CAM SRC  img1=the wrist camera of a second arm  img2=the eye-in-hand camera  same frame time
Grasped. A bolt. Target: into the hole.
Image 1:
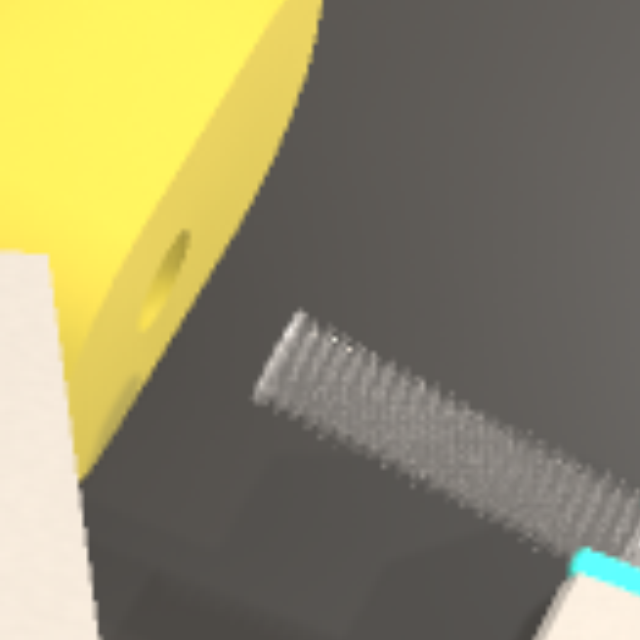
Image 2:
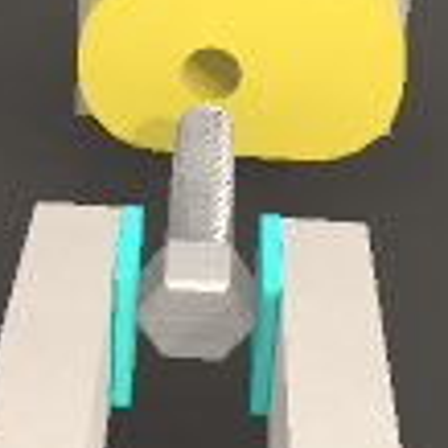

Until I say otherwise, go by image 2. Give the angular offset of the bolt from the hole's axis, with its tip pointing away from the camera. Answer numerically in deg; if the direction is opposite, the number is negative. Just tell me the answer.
-6
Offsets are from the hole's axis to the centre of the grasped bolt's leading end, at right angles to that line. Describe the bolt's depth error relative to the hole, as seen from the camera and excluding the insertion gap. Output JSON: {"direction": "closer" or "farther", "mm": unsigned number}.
{"direction": "farther", "mm": 2.6}
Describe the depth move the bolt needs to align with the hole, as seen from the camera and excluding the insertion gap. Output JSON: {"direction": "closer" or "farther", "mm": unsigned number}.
{"direction": "closer", "mm": 2.6}
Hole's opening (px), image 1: (164, 281)
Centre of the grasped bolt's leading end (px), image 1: (275, 355)
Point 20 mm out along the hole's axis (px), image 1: (408, 393)
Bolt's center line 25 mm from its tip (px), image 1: (576, 513)
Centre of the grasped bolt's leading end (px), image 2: (205, 126)
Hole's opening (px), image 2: (211, 74)
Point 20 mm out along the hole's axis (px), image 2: (206, 152)
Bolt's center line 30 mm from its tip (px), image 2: (196, 282)
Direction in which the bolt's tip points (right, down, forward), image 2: [-0.01, -0.70, 0.72]
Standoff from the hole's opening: 9.6 mm
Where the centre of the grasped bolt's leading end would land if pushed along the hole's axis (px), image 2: (208, 90)
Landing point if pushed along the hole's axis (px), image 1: (160, 302)
